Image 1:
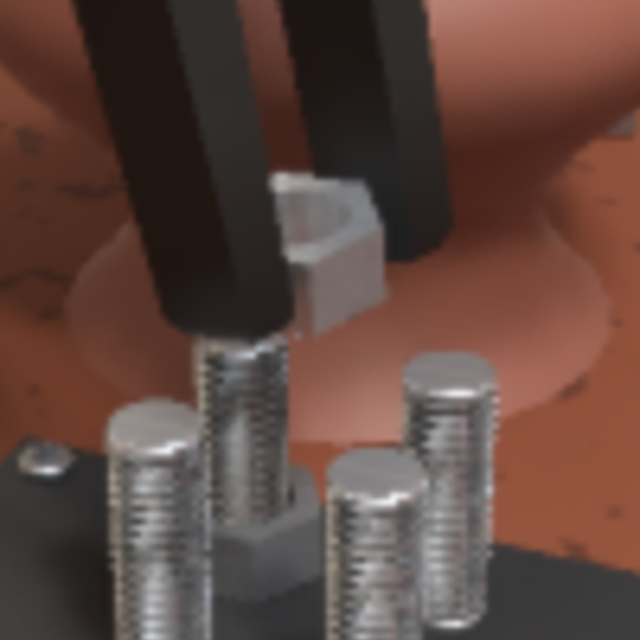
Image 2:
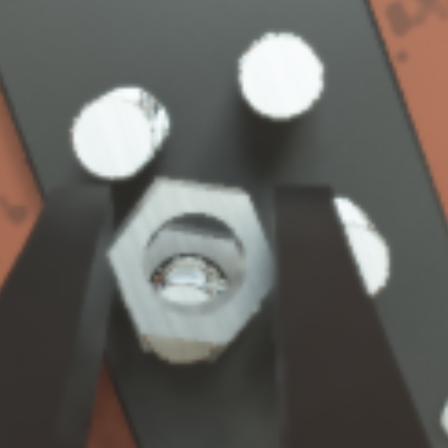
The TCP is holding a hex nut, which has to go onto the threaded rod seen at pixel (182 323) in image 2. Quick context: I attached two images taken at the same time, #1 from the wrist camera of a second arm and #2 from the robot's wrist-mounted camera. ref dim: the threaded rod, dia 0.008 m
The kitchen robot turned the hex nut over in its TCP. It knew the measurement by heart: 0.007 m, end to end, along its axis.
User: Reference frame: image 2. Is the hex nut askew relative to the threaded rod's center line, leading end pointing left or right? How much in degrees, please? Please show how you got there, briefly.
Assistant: Leading end at (189, 254)
10 mm back along its center line: (197, 270)
If it were straight, that would be at (184, 270)
The difference has a component of 12.4 px right
At about 12.11 px/mm, that's 12.4 / 12.11 = 1.0 mm
Its rear end leans asin(1.0 / 10) = 6° that way, so its leading end points left
Answer: 6 degrees left

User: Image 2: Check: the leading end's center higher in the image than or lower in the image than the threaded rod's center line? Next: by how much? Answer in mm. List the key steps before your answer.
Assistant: Leading end at (189, 254), threaded rod at (182, 323)
Gap along the axis ≈ 6.7 mm
Pushed straight on, it lands at (191, 244)
Its miss has a component of 79.1 px up in the image
Scale that way ≈ 10.63 px/mm
Offset = 79.1 / 10.63 = 7.4 mm
Answer: 7.4 mm higher

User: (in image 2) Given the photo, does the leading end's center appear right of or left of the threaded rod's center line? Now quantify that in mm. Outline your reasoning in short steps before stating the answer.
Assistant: Leading end at (189, 254), threaded rod at (182, 323)
Gap along the axis ≈ 6.7 mm
Pushed straight on, it lands at (191, 244)
Its miss has a component of 10.3 px right
Scale that way ≈ 10.74 px/mm
Offset = 10.3 / 10.74 = 1.0 mm
Answer: 1.0 mm right
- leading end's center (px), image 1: (299, 290)
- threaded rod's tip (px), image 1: (241, 330)
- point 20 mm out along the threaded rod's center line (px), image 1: (238, 109)
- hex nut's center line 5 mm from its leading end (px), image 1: (294, 237)
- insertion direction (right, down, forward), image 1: [-0.01, 0.88, 0.47]
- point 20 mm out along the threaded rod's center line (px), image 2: (171, 366)
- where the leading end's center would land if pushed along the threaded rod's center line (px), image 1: (299, 364)

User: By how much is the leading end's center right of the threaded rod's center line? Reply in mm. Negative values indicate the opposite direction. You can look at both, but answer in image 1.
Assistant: 4.7
